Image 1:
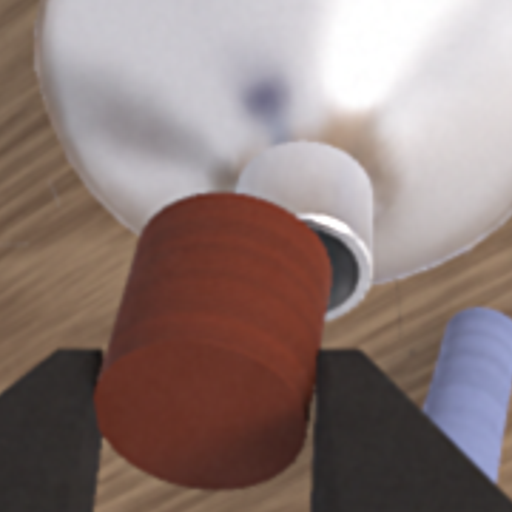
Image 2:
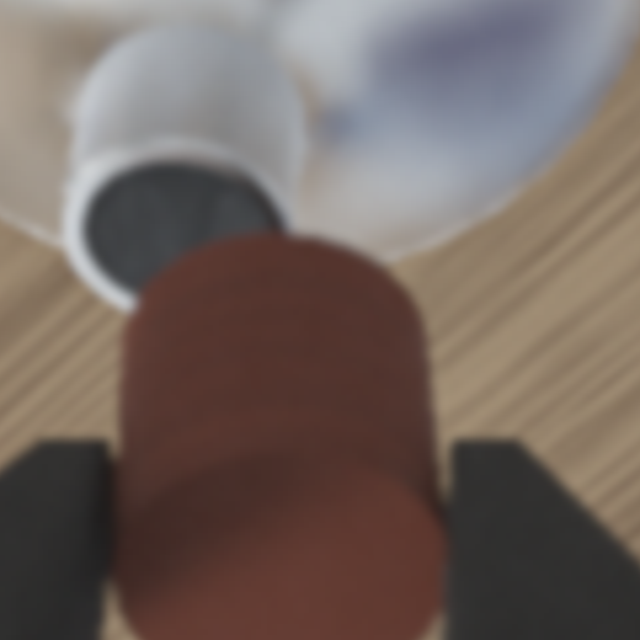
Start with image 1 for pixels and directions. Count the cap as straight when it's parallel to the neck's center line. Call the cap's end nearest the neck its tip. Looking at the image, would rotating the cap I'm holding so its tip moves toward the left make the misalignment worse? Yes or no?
No
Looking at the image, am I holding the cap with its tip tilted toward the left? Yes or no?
No
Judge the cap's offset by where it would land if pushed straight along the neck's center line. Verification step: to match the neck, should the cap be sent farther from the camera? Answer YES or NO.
YES
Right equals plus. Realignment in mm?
6 mm
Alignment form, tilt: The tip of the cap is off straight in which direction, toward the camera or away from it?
The tip is off straight by 2° toward the camera.
